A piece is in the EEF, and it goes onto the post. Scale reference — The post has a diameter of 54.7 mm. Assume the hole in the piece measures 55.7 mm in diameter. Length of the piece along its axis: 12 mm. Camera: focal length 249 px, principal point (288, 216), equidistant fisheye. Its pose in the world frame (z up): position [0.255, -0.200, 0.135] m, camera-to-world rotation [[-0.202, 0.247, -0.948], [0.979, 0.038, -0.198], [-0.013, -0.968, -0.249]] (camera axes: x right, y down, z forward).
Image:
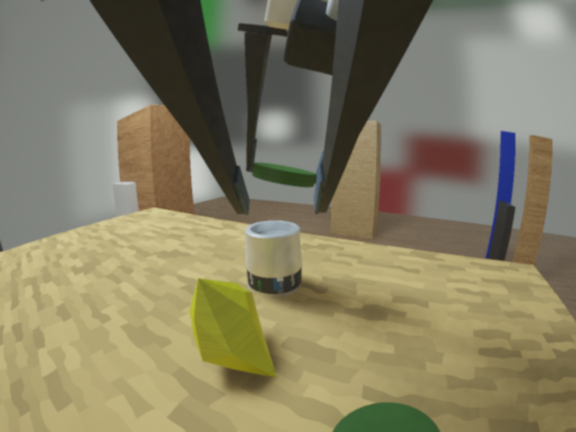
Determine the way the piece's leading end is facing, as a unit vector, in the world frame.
[0.02, -0.19, -0.98]
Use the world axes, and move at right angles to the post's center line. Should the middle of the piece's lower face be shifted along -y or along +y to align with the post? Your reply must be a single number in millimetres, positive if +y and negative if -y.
-11.8
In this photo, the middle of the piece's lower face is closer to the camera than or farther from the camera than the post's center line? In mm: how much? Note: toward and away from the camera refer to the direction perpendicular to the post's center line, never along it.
Can't tell exactly from this view: somewhere between 10.0 mm closer and 5.0 mm farther. A closer look or another angle would help.
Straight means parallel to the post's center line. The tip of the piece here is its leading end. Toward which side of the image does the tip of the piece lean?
Left
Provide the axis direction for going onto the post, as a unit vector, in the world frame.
[0.00, 0.00, -1.00]
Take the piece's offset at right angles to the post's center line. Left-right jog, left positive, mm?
11.0 mm
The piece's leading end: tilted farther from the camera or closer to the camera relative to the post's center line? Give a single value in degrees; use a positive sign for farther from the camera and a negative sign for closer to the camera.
+2
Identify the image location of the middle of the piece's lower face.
(283, 180)
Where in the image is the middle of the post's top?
(272, 227)
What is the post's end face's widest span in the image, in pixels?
52
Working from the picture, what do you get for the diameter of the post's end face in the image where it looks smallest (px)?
16
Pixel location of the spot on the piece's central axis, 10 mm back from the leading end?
(285, 169)
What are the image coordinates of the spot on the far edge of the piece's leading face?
(282, 176)
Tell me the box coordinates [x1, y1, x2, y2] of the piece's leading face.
[252, 173, 313, 187]
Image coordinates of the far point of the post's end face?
(273, 220)
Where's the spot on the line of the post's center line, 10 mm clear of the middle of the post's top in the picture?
(272, 218)
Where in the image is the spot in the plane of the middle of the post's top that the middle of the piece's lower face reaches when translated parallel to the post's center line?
(283, 229)
